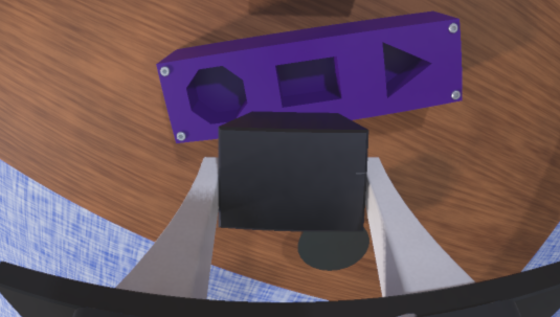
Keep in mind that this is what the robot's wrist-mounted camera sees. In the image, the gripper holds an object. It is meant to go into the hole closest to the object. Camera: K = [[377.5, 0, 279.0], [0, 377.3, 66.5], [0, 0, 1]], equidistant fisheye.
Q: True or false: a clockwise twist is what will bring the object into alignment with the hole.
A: False
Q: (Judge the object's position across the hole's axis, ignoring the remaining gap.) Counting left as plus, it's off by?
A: 11.3 mm
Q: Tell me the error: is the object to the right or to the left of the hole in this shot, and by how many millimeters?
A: To the left, 11.3 millimeters
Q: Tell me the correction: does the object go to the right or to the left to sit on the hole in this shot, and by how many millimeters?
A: To the right, 11.3 millimeters
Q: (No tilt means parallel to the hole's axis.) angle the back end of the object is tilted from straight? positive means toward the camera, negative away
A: +18°
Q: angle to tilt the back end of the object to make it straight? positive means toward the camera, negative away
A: -18°
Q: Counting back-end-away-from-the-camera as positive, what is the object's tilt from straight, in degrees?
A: -18 degrees
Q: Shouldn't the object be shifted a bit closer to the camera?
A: Yes
